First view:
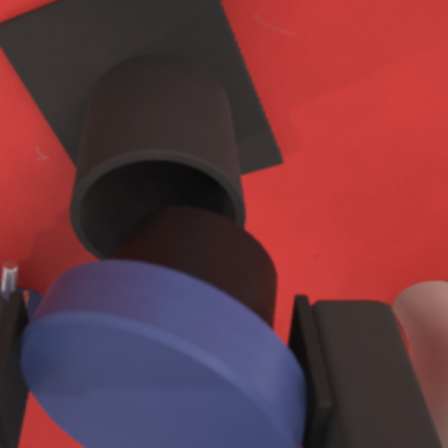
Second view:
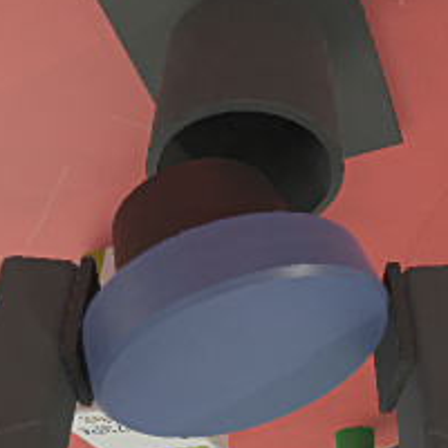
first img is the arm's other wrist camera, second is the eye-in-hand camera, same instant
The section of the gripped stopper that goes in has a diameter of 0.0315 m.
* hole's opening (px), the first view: (156, 219)
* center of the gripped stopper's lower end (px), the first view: (200, 263)
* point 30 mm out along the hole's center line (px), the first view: (155, 357)
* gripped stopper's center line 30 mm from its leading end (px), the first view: (145, 417)
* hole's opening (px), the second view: (244, 177)
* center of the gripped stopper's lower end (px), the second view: (194, 221)
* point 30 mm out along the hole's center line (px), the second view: (241, 318)
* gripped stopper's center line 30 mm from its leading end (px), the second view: (249, 369)
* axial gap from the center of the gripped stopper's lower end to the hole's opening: 10.8 mm
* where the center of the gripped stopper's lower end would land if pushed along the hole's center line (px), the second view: (199, 175)
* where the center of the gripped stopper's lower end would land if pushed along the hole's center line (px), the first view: (197, 220)
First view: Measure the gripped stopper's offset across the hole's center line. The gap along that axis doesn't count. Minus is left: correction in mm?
-8.2 mm
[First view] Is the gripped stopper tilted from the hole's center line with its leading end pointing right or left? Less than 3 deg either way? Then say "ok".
right
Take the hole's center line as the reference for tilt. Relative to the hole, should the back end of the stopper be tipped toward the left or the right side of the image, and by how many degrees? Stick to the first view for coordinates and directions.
Toward the right side, 18.8 degrees
